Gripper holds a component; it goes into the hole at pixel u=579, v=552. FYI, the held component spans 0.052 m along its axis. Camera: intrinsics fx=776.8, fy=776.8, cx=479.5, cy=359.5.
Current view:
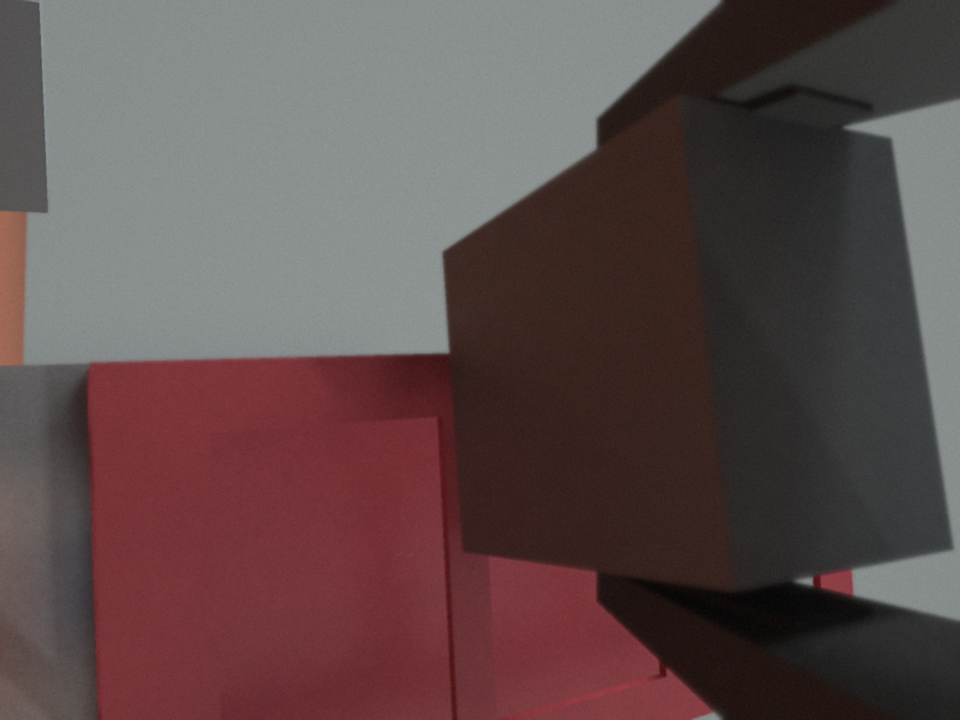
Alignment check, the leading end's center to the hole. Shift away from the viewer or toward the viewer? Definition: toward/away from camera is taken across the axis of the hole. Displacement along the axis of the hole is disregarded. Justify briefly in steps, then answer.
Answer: Leading end at (540, 395), hole at (579, 552)
Gap along the axis ≈ 3.6 mm
Pushed straight in, it lands at (528, 396)
Its miss has a component of 69.4 px toward the viewer
Scale that way ≈ 5.23 px/mm
Offset = 69.4 / 5.23 = 13.3 mm
Answer: away
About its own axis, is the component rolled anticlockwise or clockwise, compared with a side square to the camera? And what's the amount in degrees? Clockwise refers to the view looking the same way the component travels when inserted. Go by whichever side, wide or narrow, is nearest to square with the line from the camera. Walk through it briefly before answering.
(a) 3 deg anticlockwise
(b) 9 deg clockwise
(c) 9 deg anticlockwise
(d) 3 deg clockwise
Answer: Across its leading end, its midline runs from (528, 257) to (552, 540)
Square to the camera, that would run from (509, 258) to (571, 536)
So it's rolled about 9° clockwise
Answer: b
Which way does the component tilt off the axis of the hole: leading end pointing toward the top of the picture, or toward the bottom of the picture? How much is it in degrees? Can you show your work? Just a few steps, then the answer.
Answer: Leading end at (540, 395)
50 mm back along its center line: (806, 338)
If it were straight, that would be at (813, 387)
The difference has a component of 47.3 px toward the top of the picture
At about 10.05 px/mm, that's 47.3 / 10.05 = 4.7 mm
Its rear end leans asin(4.7 / 50) = 5° that way, so its leading end points toward the bottom of the picture
Answer: down, 5 deg
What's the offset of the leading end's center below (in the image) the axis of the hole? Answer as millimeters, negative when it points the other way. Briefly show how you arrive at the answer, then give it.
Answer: Leading end at (540, 395), hole at (579, 552)
Gap along the axis ≈ 3.6 mm
Pushed straight in, it lands at (528, 396)
Its miss has a component of 148.5 px toward the top of the picture
Scale that way ≈ 6.28 px/mm
Offset = 148.5 / 6.28 = 23.6 mm
Answer: -23.6
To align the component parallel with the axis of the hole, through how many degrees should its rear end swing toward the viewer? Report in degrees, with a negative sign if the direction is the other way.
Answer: -1
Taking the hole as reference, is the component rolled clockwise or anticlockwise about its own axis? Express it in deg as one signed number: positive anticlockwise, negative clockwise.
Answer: -2
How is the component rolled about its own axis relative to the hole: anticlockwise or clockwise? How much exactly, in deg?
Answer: clockwise, 2 deg
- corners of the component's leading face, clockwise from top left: (442, 251), (605, 263), (631, 530), (462, 552)
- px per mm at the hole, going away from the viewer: 5.0
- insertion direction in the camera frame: [-0.47, 0.06, 0.88]
